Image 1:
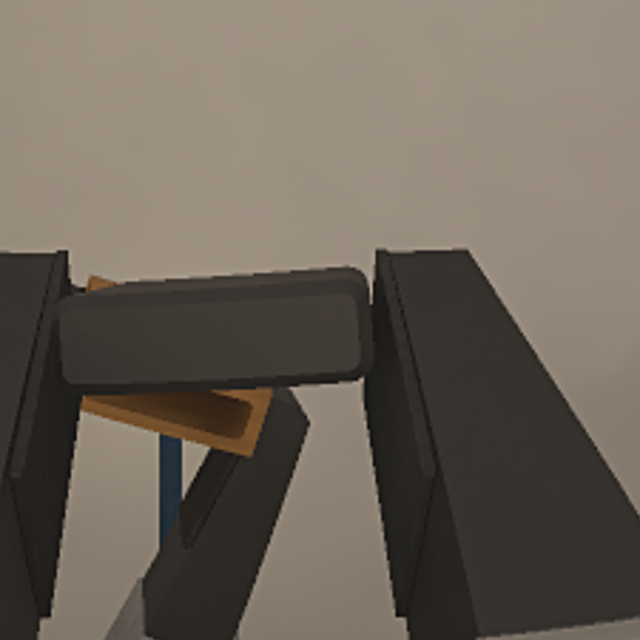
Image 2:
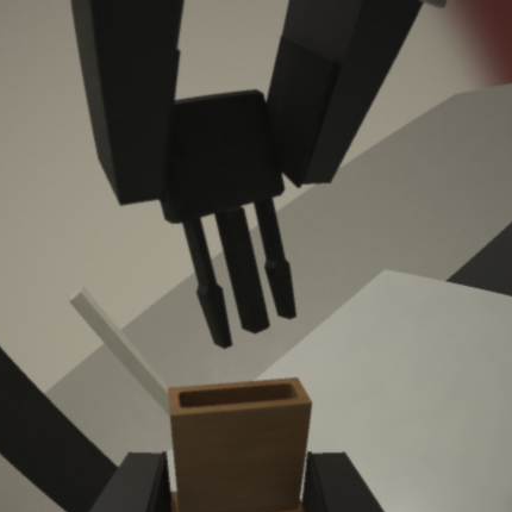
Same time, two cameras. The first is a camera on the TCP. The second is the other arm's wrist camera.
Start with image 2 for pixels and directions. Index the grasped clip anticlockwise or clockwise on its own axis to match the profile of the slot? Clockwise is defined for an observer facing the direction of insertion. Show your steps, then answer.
Across its tip, its midline runs from [218, 346] to [290, 314]
Matched to the slot, that would run from [213, 341] to [298, 318]
So it's rolled about 21° anticlockwise
=> Clockwise
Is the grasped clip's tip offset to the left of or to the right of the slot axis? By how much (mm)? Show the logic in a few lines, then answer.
Tip at [256, 329], slot at [238, 395]
Gap along the axis ≈ 4.5 mm
Pushed straight in, it lands at [255, 349]
Its miss has a component of 16.2 px to the right
Scale that way ≈ 5.32 px/mm
Offset = 16.2 / 5.32 = 3.0 mm
=> Right, 3.0 mm
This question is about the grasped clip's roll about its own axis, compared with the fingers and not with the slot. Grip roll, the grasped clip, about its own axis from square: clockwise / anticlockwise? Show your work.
Across its tip, its midline runs from [218, 346] to [290, 314]
Square in the fingers, that would run from [217, 345] to [292, 315]
So it's rolled about 4° anticlockwise
=> Anticlockwise
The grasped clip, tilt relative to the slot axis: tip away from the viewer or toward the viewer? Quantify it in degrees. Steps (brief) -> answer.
If it were straight, the grasped clip would be seen about 66° from end-on
It's seen about 69° from end-on
Its tail end leans 69 - 66 = 3° away from the viewer, so its tip points toward the viewer
=> Toward, 3°
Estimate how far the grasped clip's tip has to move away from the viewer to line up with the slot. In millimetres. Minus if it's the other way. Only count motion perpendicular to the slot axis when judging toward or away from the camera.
-17.7
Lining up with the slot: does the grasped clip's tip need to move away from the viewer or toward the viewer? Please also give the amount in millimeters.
Toward, 17.7 mm
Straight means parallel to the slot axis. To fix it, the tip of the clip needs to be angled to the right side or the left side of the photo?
It needs to be angled to the left side.
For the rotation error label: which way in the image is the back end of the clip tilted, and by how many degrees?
Left, 14°
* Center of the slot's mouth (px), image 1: [167, 400]
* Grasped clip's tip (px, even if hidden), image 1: [265, 295]
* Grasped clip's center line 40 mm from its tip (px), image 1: [218, 332]
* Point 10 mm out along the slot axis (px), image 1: [168, 428]
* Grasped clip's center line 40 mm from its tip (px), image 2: [209, 130]
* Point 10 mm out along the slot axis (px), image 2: [239, 342]
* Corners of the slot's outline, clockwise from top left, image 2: [177, 391], [291, 382], [299, 398], [179, 408]
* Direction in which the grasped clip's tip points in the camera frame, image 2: [0.22, 0.89, 0.41]
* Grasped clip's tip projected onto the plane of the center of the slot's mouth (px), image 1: [261, 287]
